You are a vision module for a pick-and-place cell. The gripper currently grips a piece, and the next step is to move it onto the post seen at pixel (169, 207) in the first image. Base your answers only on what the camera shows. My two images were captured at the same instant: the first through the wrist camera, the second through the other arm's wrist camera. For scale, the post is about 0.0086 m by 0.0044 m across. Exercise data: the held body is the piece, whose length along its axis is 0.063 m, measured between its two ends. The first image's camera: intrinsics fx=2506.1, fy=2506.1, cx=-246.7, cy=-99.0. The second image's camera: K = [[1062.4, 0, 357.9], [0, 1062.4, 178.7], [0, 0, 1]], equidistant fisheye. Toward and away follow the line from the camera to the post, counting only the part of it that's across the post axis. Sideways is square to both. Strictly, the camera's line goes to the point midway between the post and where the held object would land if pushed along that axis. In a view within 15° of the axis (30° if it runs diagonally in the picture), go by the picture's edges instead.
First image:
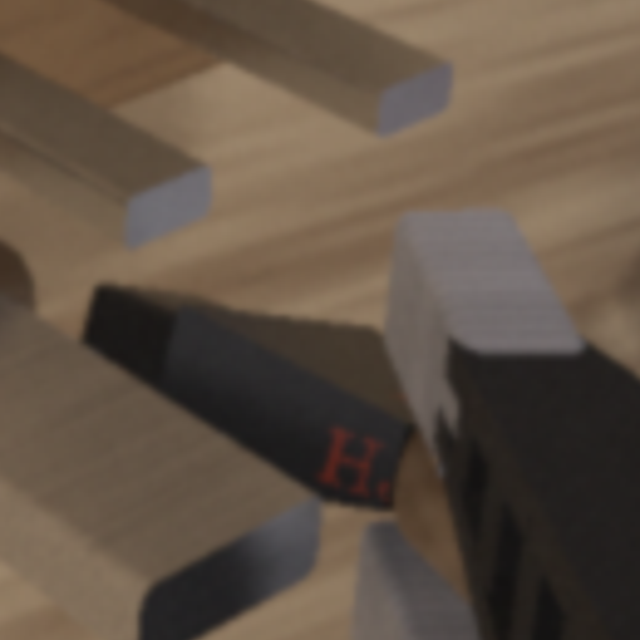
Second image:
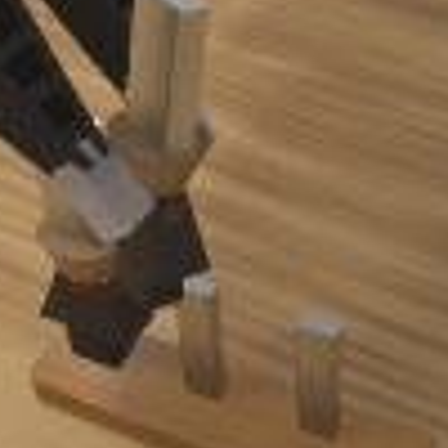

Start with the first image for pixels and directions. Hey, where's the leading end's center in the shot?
(130, 344)
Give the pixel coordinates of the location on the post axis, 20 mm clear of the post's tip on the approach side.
(386, 331)
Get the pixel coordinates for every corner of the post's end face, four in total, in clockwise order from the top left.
(127, 199), (213, 162), (209, 215), (124, 252)
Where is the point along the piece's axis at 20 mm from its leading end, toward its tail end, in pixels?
(369, 440)
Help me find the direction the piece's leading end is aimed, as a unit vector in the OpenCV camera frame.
[-0.67, -0.19, 0.72]
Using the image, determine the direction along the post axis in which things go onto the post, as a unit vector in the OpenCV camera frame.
[-0.60, -0.32, 0.74]
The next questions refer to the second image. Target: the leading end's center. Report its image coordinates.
(148, 288)
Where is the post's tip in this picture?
(195, 283)
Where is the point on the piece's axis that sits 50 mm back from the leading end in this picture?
(165, 60)
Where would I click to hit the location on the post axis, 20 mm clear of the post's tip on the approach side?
(187, 205)
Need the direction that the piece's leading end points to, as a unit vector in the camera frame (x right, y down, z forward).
[-0.17, 0.82, 0.54]
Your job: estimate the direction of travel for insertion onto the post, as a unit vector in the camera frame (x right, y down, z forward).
[-0.03, 0.80, 0.60]
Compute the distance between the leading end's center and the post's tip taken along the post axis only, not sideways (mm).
3 mm
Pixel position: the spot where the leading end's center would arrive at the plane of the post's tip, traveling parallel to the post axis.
(149, 299)
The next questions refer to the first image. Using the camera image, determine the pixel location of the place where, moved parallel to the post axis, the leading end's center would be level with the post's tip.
(102, 326)
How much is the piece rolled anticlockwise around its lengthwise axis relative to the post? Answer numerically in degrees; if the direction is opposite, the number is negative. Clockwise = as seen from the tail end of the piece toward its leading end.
-27
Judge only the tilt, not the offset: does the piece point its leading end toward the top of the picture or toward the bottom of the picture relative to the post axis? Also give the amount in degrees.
down, 9°
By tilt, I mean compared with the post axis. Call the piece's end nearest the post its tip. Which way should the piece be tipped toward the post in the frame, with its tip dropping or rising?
rising
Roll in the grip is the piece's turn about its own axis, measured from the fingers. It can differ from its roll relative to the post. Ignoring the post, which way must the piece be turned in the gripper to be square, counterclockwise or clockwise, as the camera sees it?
It must be turned counterclockwise in the gripper.
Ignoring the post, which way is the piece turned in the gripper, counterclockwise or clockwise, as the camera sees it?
It's turned clockwise in the gripper.
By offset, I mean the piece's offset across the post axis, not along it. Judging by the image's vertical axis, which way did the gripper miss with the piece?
Down
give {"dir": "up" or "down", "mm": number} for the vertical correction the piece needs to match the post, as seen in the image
{"dir": "up", "mm": 10}
